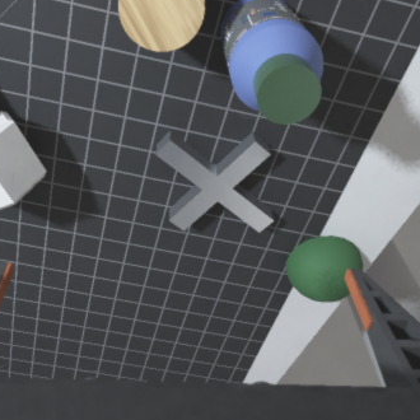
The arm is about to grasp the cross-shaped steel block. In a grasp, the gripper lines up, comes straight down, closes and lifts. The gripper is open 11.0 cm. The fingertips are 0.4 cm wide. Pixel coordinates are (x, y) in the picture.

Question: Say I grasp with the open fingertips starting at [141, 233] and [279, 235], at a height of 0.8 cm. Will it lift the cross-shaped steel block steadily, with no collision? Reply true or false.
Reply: false
